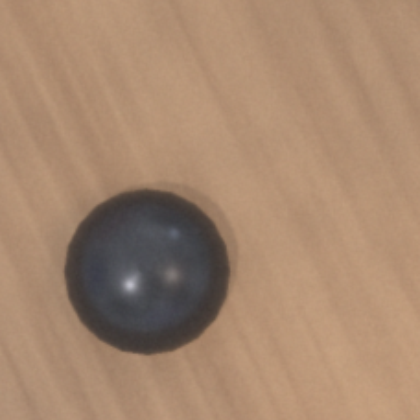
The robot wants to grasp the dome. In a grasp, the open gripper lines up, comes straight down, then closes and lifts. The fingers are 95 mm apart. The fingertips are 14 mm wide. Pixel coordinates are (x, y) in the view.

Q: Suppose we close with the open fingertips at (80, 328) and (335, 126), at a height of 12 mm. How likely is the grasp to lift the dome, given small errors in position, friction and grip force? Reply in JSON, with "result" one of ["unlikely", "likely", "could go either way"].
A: {"result": "could go either way"}
